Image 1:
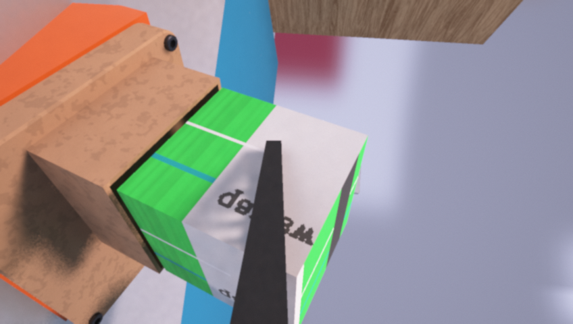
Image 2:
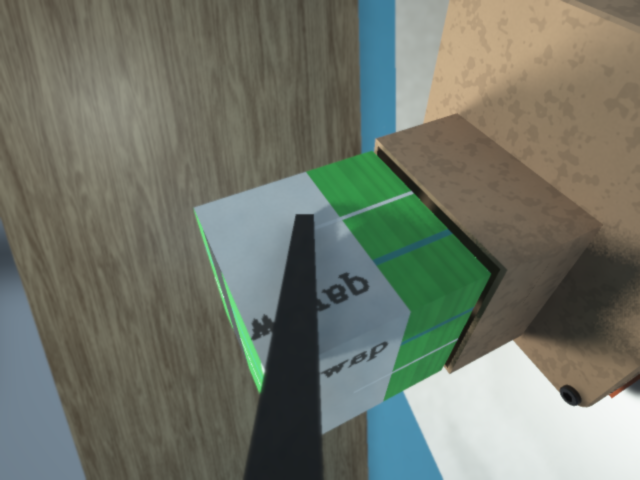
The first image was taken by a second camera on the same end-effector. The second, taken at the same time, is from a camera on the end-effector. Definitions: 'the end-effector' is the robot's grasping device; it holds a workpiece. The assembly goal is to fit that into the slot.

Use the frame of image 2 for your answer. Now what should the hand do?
It's lined up and straight, so slide it straight in.
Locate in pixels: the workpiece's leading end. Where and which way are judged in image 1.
(193, 181)
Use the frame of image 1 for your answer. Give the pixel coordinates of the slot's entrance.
(188, 179)
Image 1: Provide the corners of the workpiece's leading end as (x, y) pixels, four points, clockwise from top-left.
(116, 189), (222, 87), (237, 177), (165, 270)
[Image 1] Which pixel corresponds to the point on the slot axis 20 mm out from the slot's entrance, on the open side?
(233, 198)
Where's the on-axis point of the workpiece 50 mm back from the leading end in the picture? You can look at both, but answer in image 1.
(314, 235)
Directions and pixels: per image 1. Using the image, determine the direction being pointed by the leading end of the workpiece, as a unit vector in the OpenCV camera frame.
[-0.89, -0.34, 0.30]
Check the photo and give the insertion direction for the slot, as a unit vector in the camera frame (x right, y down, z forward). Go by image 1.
[-0.89, -0.34, 0.30]
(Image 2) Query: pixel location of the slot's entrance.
(413, 260)
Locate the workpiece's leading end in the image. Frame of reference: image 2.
(408, 263)
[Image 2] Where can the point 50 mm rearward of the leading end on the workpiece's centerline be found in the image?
(258, 327)
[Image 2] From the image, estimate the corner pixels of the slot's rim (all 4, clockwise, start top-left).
(377, 145), (500, 269), (447, 368), (364, 255)
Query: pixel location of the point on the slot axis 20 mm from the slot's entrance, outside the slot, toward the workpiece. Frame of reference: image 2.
(359, 283)
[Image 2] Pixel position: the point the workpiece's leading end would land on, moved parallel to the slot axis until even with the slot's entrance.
(414, 261)
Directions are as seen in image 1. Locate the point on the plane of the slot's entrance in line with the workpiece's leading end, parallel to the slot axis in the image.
(188, 179)
